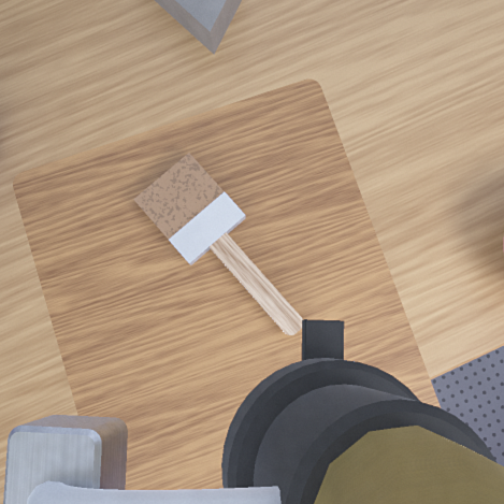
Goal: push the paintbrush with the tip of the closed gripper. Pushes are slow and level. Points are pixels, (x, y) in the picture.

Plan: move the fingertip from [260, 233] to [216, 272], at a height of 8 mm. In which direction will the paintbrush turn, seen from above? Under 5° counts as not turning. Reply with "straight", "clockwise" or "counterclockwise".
clockwise
